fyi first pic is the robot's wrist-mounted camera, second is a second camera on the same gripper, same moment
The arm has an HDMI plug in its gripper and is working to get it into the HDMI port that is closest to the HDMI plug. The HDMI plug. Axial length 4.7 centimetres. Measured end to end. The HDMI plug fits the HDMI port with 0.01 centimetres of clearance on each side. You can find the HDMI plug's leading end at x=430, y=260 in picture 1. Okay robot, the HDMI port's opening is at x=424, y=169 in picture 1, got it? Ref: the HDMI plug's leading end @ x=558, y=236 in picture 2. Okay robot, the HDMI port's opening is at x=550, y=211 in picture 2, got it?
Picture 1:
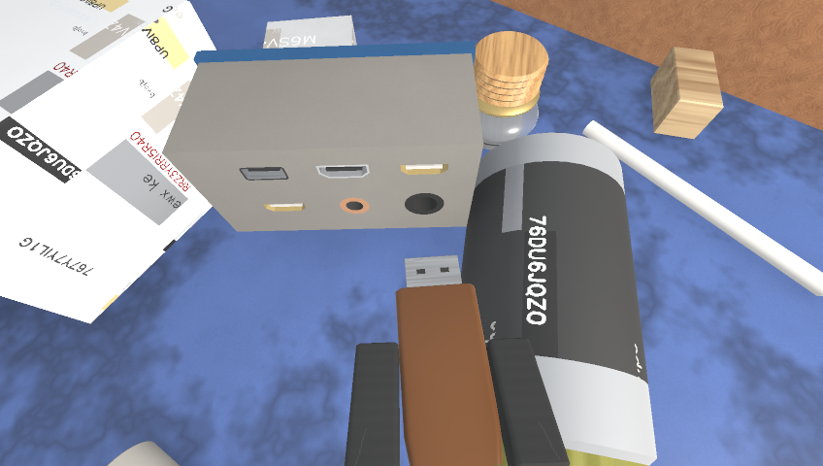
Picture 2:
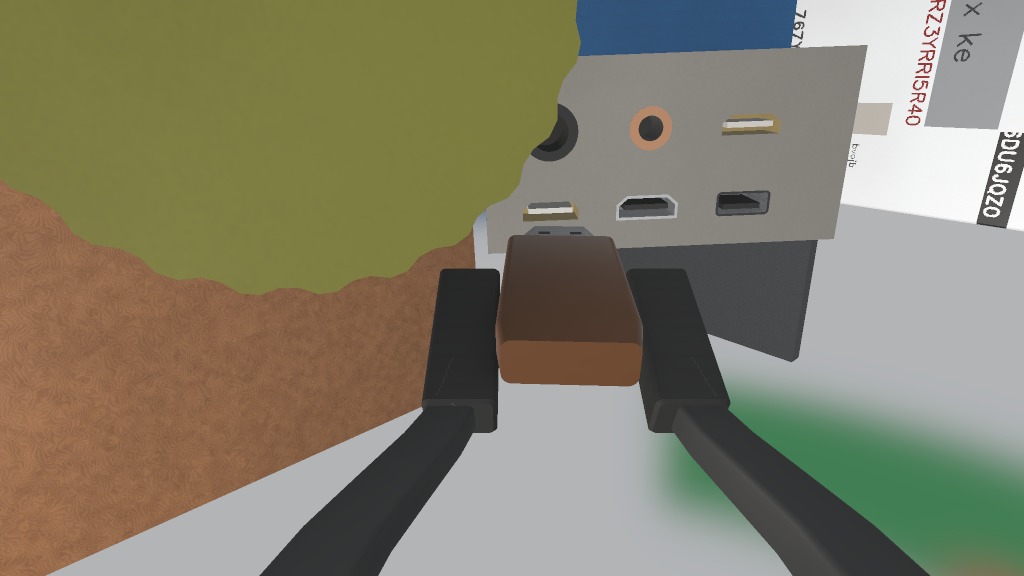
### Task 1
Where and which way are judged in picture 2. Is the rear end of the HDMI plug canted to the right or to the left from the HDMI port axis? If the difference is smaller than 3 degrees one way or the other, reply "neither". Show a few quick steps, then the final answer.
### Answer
Tip at x=558, y=236
30 mm back along its center line: x=564, y=302
If it were straight, that would be at x=579, y=288
The difference has a component of 13.7 px to the left
At about 6.43 px/mm, that's 13.7 / 6.43 = 2.1 mm
Its rear end leans asin(2.1 / 30) = 4° that way, so its tip points to the right
=> left

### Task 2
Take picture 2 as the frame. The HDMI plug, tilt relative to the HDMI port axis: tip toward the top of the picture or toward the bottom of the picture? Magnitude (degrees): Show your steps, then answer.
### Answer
Tip at x=558, y=236
30 mm back along its center line: x=564, y=302
If it were straight, that would be at x=579, y=288
The difference has a component of 14.3 px toward the bottom of the picture
At about 6.0 px/mm, that's 14.3 / 6.0 = 2.4 mm
Its rear end leans asin(2.4 / 30) = 5° that way, so its tip points toward the top of the picture
=> 5 degrees up

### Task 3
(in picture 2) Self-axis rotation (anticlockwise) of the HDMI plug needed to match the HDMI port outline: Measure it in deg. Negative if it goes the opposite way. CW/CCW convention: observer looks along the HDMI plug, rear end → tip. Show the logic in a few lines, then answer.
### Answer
Across its tip, its midline runs from x=524, y=235 to x=593, y=236
Matched to the HDMI port, that would run from x=524, y=236 to x=593, y=235
So it's rolled about 2° clockwise
=> 2

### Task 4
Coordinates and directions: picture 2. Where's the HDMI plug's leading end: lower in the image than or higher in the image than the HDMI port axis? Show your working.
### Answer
Tip at x=558, y=236, HDMI port at x=550, y=211
Gap along the axis ≈ 29.4 mm
Pushed straight in, it lands at x=546, y=205
Its miss has a component of 6.3 px toward the top of the picture
Scale that way ≈ 3.87 px/mm
Offset = 6.3 / 3.87 = 1.6 mm
=> higher
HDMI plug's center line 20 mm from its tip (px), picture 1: x=439, y=333
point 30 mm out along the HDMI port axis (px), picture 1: x=426, y=259
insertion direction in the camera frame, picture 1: [-0.01, -0.88, 0.47]
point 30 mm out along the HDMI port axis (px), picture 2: x=564, y=244
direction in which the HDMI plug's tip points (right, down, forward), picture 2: [0.04, -0.43, 0.90]
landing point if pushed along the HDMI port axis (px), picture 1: x=427, y=172
